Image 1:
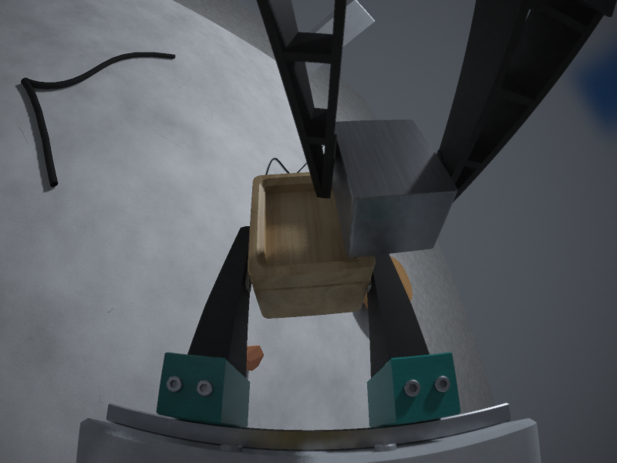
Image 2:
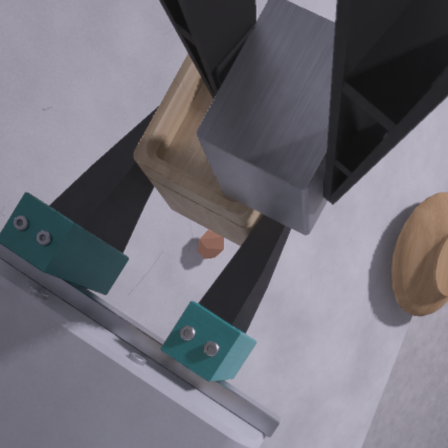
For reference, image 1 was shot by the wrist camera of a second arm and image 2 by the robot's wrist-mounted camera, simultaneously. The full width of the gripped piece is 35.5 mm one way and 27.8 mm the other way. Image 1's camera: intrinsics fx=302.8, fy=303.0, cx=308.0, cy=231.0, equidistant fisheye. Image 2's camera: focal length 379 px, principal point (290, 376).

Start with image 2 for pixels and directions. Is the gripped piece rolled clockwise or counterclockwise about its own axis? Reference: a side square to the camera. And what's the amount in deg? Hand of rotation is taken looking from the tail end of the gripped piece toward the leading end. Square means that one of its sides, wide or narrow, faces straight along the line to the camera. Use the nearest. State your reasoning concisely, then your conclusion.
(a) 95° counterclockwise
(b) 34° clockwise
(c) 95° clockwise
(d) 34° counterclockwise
Across its leading end, its midline runs from (251, 137) to (338, 180)
Square to the camera, that would run from (245, 164) to (344, 152)
So it's rolled about 34° clockwise
So: b
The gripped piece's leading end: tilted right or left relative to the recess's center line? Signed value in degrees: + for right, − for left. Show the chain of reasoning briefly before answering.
Leading end at (294, 158)
20 mm back along its center line: (289, 104)
If it were straight, that would be at (292, 105)
The difference has a component of 2.9 px left
At about 4.46 px/mm, that's 2.9 / 4.46 = 0.7 mm
Its tail end leans asin(0.7 / 20) = 2° that way, so its leading end points right
So: +2
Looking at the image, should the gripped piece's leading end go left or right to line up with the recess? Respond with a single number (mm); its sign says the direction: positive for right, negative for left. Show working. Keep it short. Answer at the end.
Leading end at (294, 158), recess at (224, 118)
Gap along the axis ≈ 2.1 mm
Pushed straight in, it lands at (294, 163)
Its miss has a component of 61.6 px right
Scale that way ≈ 3.52 px/mm
Offset = 61.6 / 3.52 = 17.5 mm
So: -17.5
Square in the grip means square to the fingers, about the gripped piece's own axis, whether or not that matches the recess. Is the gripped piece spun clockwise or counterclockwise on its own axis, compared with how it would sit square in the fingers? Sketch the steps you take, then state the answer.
Across its leading end, its midline runs from (251, 137) to (338, 180)
Square in the fingers, that would run from (256, 128) to (332, 189)
So it's rolled about 12° counterclockwise
So: Counterclockwise
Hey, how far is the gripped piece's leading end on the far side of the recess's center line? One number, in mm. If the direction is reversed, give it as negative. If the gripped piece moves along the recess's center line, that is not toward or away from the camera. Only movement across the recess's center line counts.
-16.4
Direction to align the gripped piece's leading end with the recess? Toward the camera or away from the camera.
Away
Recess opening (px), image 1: (306, 214)
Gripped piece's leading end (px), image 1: (379, 210)
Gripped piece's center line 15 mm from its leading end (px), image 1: (385, 175)
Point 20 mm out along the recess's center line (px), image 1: (306, 166)
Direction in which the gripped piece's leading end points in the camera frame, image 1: [0.04, 0.64, 0.77]
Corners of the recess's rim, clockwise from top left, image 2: (211, 41), (298, 85), (237, 197), (151, 151)
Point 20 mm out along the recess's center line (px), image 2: (207, 58)
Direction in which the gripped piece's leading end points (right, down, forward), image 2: [0.06, 0.04, 1.00]
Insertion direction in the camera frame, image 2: [0.03, 0.02, 1.00]
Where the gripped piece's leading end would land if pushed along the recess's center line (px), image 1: (378, 214)
